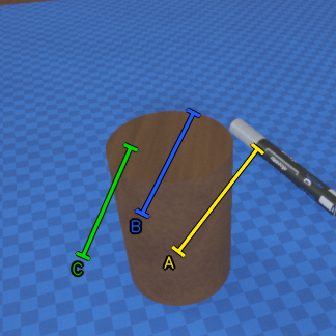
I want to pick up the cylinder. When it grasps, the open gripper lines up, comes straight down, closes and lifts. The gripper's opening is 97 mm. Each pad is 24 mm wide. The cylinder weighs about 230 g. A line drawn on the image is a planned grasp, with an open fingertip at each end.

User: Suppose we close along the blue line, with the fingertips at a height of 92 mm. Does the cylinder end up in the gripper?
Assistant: Yes.
